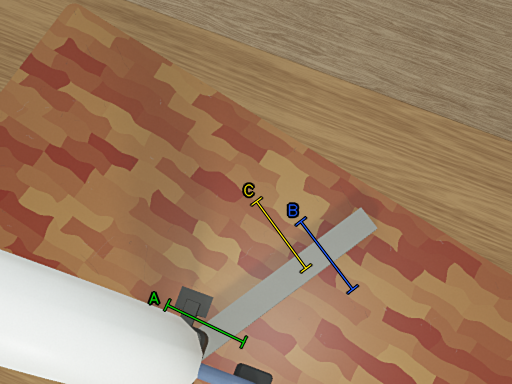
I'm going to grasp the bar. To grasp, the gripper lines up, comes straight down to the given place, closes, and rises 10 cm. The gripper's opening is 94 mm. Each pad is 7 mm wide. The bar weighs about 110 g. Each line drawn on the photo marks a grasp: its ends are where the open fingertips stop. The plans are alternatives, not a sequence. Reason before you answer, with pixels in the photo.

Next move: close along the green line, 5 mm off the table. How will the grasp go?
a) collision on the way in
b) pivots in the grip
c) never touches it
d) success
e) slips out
Open fingertips: (167, 305) and (243, 342)
Way in: clear.
The fingers overlap it by 10 mm from their tips.
Width at the pads: 40 mm
Once gripped, the pads press on it about 30° from head-on.
Weight: about 110 g
Center of mass: (274, 289), 76 mm horizontally from the middle of where it's gripped
That's more twist than the pads can resist.
Answer: b

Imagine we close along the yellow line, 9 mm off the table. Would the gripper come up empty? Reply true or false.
Open fingertips: (256, 201) and (305, 268)
Way in: a finger hits the bar at (309, 266).
Answer: true
